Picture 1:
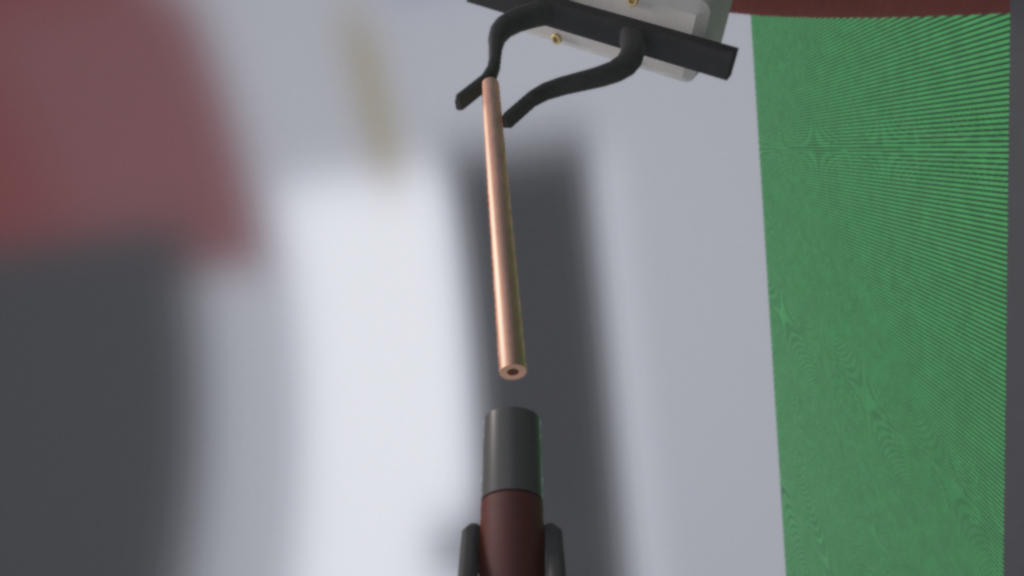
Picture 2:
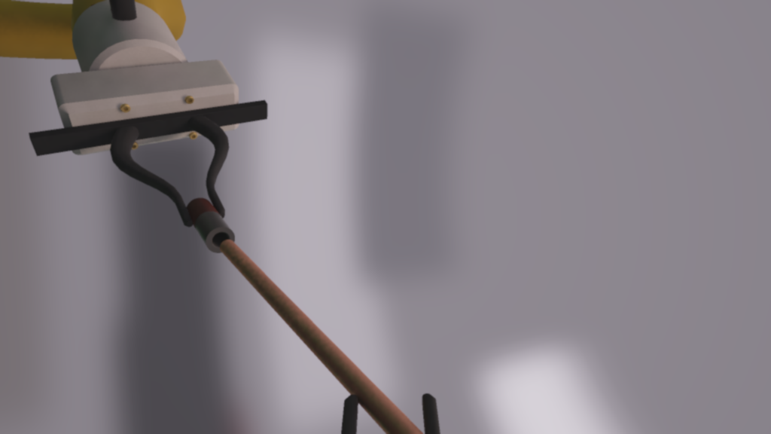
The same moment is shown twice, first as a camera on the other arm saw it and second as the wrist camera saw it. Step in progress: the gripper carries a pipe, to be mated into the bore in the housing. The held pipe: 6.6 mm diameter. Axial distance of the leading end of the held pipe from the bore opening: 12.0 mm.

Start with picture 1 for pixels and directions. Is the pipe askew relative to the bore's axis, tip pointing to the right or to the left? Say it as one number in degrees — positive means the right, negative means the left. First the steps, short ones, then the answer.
Tip at (512, 372)
50 mm back along its center line: (501, 228)
If it were straight, that would be at (512, 231)
The difference has a component of 11.1 px to the left
At about 3.41 px/mm, that's 11.1 / 3.41 = 3.3 mm
Its tail end leans asin(3.3 / 50) = 4° that way, so its tip points to the right
Answer: +4

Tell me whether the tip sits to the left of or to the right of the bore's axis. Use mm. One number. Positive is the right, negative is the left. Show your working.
Tip at (512, 372), bore at (512, 421)
Gap along the axis ≈ 12.0 mm
Pushed straight in, it lands at (512, 415)
Its miss has a component of 1.0 px to the right
Scale that way ≈ 4.37 px/mm
Offset = 1.0 / 4.37 = 0.2 mm
Answer: +0.2

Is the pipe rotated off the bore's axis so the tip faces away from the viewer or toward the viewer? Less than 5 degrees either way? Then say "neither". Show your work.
Tip at (512, 372)
50 mm back along its center line: (501, 228)
If it were straight, that would be at (512, 231)
The difference has a component of 3.7 px toward the viewer
At about 2.54 px/mm, that's 3.7 / 2.54 = 1.5 mm
Its tail end leans asin(1.5 / 50) = 2° that way, so its tip points away from the viewer
Answer: neither

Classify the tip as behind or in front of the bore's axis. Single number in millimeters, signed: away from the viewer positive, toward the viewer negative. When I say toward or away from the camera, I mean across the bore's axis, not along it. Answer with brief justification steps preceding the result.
Picture 1: tip at (512, 372), bore at (512, 421)
Picture 2: tip at (227, 246), bore at (220, 240)
Let g be the gap along the axis, d the offset away from picture 1's camera, and s the offset to the right in picture 1
s ≈ 0.2 mm
In picture 1 it looks 11.7 mm out along the axis: 0.86 g - 0.51 d = 11.7
In picture 2 it looks 3.8 mm out along the axis: 0.5 g + 0.81 d - 0.3 s = 3.8
Solving: g = 12.0 mm, d = -2.7 mm
Answer: -2.7
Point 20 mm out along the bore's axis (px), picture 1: (512, 351)
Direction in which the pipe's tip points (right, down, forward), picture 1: [0.07, 0.75, -0.65]
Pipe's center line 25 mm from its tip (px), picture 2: (250, 270)
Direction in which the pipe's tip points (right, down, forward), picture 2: [-0.60, -0.34, 0.72]
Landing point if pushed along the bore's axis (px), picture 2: (219, 235)
